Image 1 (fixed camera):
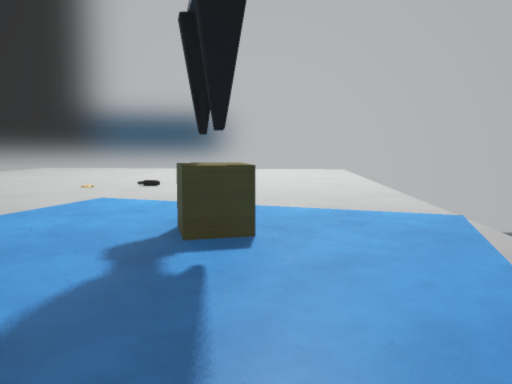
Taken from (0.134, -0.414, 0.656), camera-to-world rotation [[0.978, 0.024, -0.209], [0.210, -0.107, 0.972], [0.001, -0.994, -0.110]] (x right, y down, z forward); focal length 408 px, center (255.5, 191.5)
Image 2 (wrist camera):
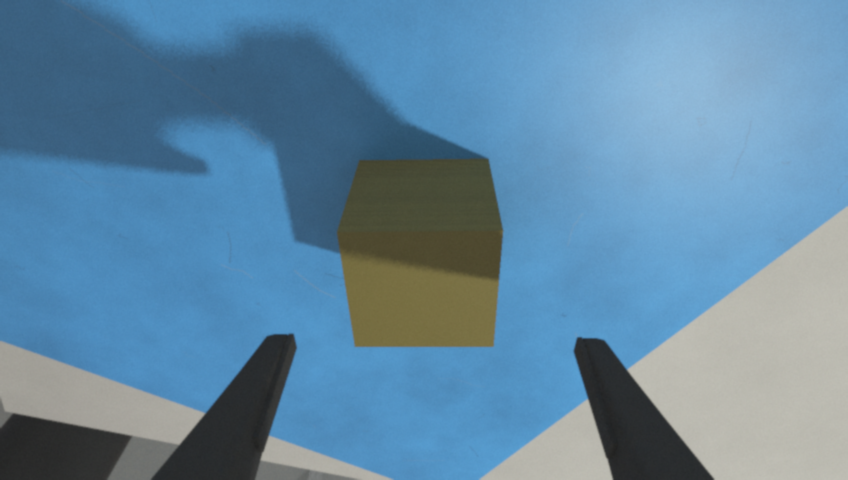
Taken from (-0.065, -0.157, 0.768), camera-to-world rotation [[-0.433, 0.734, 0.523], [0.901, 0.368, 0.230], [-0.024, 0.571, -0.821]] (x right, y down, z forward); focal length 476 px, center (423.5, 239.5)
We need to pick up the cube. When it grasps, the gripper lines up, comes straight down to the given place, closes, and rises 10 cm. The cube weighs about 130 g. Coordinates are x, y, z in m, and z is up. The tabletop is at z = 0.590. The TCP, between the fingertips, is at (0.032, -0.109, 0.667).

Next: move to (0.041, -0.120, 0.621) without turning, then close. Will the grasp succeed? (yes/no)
yes
